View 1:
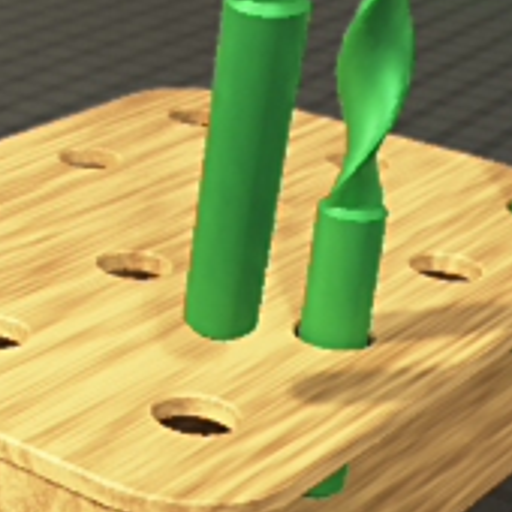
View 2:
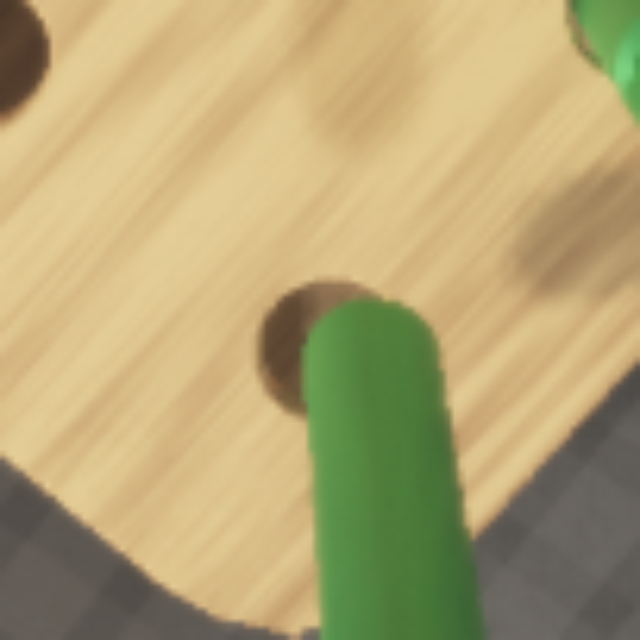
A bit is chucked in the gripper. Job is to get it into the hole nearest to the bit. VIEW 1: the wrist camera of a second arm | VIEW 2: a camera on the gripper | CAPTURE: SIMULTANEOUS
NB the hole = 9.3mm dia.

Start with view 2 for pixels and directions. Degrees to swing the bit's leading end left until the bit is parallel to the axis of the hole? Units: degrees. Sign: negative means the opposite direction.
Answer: 1
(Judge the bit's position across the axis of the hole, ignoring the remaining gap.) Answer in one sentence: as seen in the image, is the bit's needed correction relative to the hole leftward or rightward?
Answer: Its needed correction is leftward.
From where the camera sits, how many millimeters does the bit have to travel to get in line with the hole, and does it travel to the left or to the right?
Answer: 2.3 mm, to the left
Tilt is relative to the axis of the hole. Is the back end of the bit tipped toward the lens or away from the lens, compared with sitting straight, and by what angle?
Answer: Away from the lens, 8°
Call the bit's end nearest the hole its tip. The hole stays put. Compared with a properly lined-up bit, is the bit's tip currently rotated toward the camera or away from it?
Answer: The tip is rotated 8° toward the camera.
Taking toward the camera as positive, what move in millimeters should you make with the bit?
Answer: -2.9 mm
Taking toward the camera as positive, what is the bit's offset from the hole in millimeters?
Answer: 2.9 mm
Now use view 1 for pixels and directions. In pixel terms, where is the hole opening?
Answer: (196, 413)
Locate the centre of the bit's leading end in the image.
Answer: (219, 324)
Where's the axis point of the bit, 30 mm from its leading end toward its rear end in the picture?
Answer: (257, 68)
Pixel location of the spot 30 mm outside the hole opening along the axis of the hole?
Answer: (226, 151)
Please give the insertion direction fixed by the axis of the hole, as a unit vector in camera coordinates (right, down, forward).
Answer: [-0.02, 0.90, 0.44]
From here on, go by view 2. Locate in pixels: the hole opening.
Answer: (332, 351)
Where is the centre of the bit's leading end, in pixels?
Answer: (371, 353)
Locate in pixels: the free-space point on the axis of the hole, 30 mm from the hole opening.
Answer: (356, 550)
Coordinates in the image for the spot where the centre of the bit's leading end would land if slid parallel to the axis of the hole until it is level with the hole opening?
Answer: (363, 301)
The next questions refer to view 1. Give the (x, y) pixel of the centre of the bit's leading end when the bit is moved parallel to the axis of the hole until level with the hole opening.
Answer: (209, 400)
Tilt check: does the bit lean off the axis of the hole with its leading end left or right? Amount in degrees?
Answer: Left, 1°
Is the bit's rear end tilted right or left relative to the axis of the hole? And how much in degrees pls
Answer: Right, 1°
